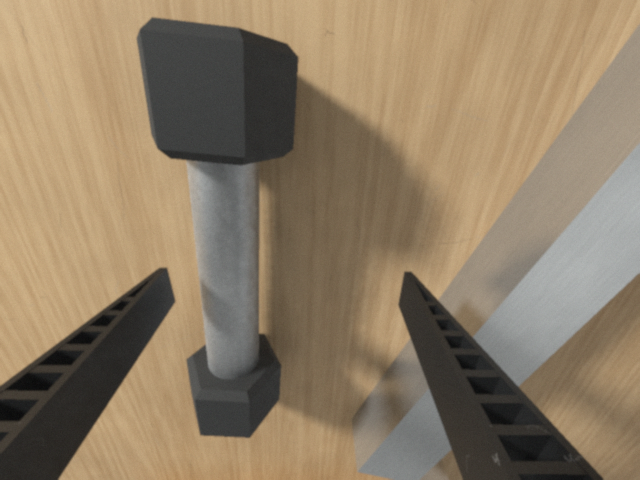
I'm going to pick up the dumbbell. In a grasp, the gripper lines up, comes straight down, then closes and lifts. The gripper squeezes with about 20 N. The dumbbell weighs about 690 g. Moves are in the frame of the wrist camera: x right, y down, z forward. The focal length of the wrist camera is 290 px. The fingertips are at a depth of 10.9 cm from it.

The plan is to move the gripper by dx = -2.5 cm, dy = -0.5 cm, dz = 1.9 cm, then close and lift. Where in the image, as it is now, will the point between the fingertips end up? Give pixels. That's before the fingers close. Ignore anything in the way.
(235, 267)

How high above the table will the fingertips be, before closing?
1.4 cm

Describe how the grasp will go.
It's held firmly, and lifts cleanly.

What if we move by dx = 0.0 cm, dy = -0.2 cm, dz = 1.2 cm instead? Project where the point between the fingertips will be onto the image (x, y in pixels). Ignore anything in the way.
(290, 277)

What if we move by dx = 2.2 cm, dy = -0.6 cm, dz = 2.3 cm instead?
(342, 265)

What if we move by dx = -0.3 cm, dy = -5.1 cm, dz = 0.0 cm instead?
(278, 152)

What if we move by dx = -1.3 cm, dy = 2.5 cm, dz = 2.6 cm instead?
(265, 332)
